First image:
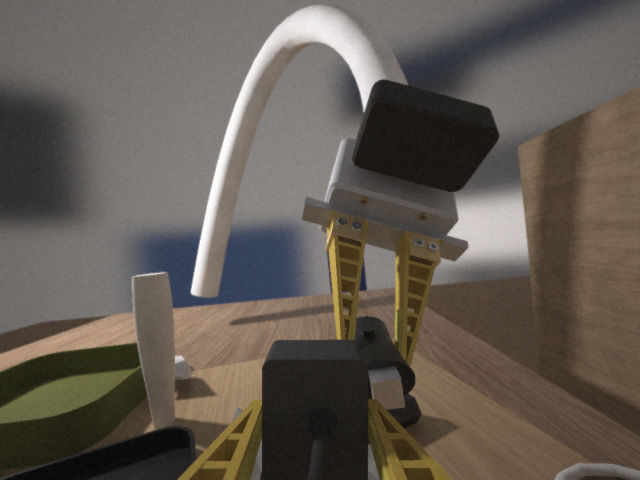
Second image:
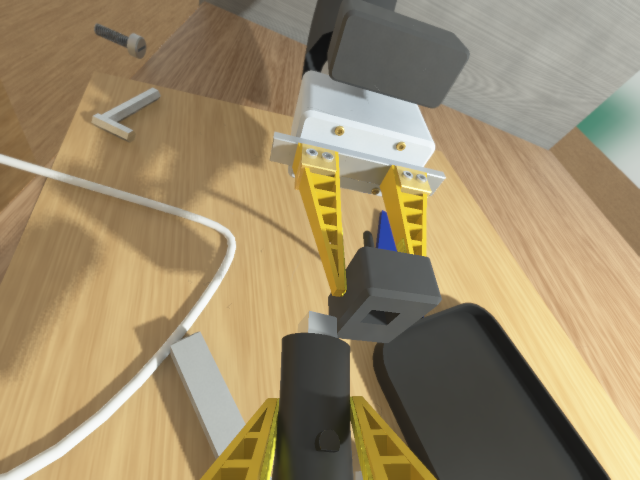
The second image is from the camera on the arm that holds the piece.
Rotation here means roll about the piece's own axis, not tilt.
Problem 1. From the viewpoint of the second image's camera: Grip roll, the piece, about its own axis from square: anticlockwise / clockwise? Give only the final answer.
Clockwise

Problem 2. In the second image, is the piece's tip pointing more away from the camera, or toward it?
Away
